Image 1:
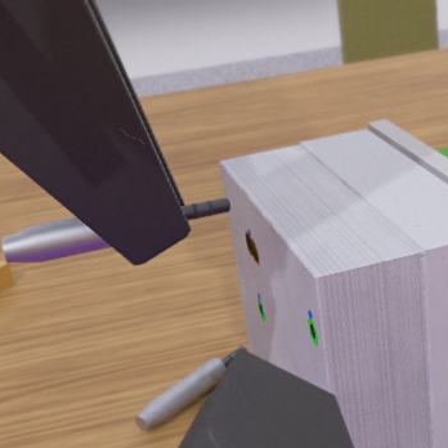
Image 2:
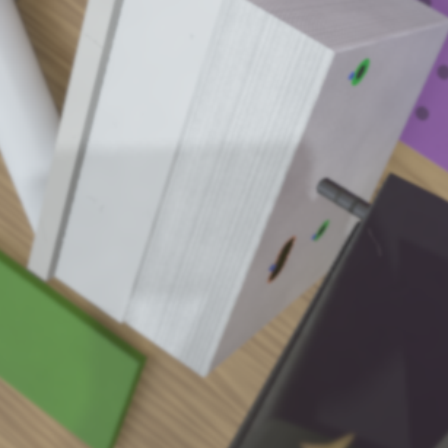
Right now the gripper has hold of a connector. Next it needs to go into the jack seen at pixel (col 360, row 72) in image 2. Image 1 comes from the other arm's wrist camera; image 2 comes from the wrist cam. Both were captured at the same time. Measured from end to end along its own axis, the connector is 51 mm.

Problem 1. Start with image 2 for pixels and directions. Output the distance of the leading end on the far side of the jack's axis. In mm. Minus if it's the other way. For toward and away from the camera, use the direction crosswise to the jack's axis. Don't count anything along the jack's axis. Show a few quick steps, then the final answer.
Image 2: leading end at (320, 183), jack at (360, 72)
Image 1: leading end at (229, 204), jack at (313, 331)
Let g be the gap along the axis, d the offset away from image 2's camera, and s the offset downward in image 2
s ≈ 24.1 mm
In image 2 it looks 4.0 mm out along the axis: 0.94 g + 0.33 d - 0.03 s = 4.0
In image 1 it looks -33.5 mm across the axis (down is positive): 0.56 d - 0.83 s = -33.5
Solving: g = 13.5 mm, d = -24.1 mm
Answer: -24.1
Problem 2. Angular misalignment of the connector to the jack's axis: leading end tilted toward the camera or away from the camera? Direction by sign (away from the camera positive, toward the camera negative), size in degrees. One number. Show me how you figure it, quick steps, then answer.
Leading end at (320, 183)
10 mm back along its center line: (363, 210)
If it were straight, that would be at (363, 211)
The difference has a component of 0.3 px toward the camera
At about 1.31 px/mm, that's 0.3 / 1.31 = 0.2 mm
Its back end leans asin(0.2 / 10) = 1° that way, so its leading end points away from the camera
Answer: +1
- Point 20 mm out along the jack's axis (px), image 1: (233, 352)
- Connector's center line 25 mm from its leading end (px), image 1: (122, 226)
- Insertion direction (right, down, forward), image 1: [0.94, -0.24, 0.26]
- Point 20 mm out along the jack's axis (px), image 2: (434, 115)
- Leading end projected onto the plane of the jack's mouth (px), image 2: (263, 148)
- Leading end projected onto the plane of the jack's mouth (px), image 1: (283, 192)
